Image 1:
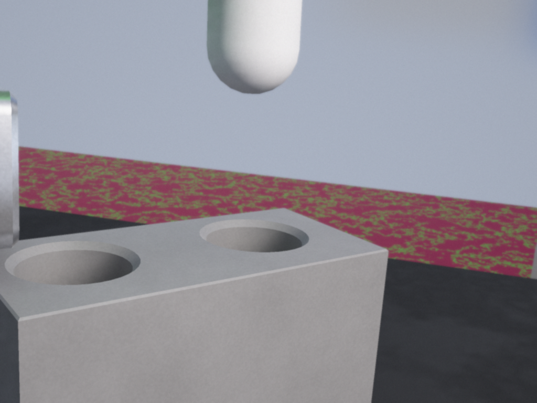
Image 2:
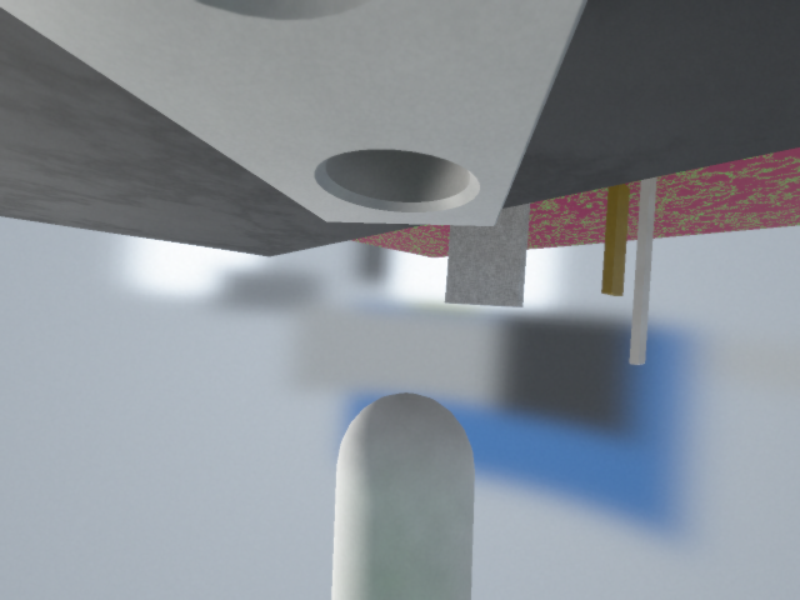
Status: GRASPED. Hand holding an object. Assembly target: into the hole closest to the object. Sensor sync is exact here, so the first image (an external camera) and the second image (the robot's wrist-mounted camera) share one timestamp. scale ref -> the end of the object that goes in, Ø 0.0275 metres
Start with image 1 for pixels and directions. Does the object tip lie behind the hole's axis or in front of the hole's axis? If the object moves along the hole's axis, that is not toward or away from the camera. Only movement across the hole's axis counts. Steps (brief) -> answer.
Image 1: tip at (251, 93), hole at (254, 234)
Image 2: tip at (407, 396), hole at (397, 188)
Let g be the gap along the axis, d the offset away from image 1's camera, and s the offset to the right in image 1
s ≈ -3.6 mm
In image 1 it looks 42.2 mm out along the axis: 0.96 g + 0.29 d = 42.2
In image 2 it looks 5.4 mm across the axis (right is positive): 0.92 d - 0.39 s = 5.4
Solving: g = 42.6 mm, d = 4.3 mm
Answer: behind

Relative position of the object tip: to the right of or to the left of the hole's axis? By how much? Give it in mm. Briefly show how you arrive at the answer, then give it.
Tip at (251, 93), hole at (254, 234)
Gap along the axis ≈ 42.8 mm
Pushed straight in, it lands at (243, 229)
Its miss has a component of 11.6 px to the left
Scale that way ≈ 3.2 px/mm
Offset = 11.6 / 3.2 = 3.6 mm
Answer: left, 3.6 mm

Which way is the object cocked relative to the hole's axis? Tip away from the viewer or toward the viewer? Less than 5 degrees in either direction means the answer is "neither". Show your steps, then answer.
If it were straight, the object would be seen about 85° from end-on
It's seen about 87° from end-on
Its tail end leans 87 - 85 = 2° away from the viewer, so its tip points toward the viewer
Answer: neither
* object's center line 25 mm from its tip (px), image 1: (254, 7)
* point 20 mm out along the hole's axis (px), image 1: (258, 171)
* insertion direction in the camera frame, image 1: [-0.07, 0.97, 0.24]
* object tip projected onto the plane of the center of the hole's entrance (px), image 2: (423, 187)

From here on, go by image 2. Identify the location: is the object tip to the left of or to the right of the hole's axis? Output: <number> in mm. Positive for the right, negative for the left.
5.5
